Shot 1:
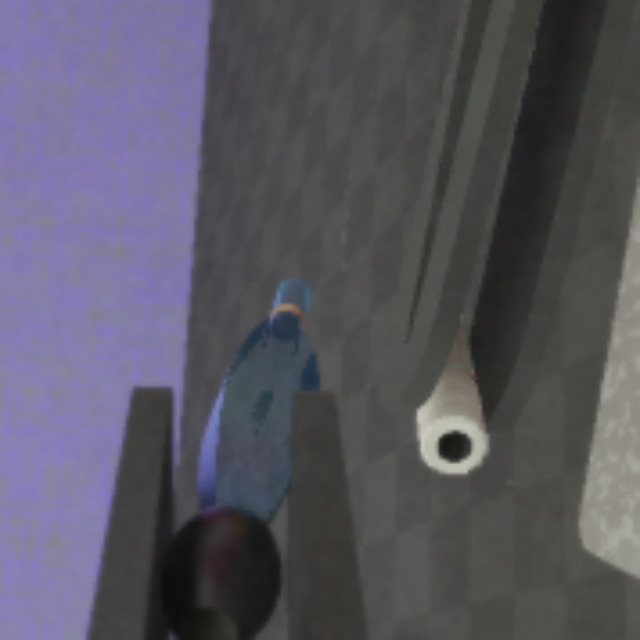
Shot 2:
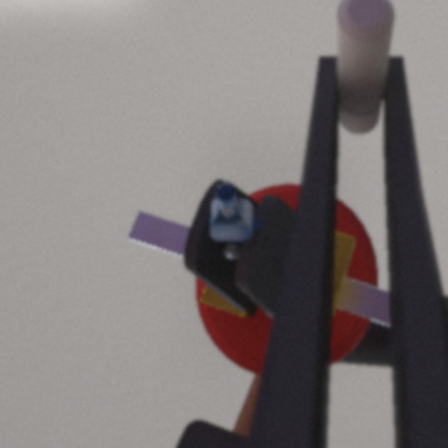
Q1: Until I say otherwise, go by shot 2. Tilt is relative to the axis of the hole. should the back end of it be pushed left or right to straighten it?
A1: right
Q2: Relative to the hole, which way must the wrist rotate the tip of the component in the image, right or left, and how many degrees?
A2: Left, 5 degrees
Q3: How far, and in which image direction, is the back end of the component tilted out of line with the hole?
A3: 5° to the left
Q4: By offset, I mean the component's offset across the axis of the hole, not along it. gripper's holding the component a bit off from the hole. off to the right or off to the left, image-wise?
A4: to the left
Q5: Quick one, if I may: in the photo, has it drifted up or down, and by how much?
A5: Down, 14 mm
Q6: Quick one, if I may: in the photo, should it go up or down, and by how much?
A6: Up, 14 mm
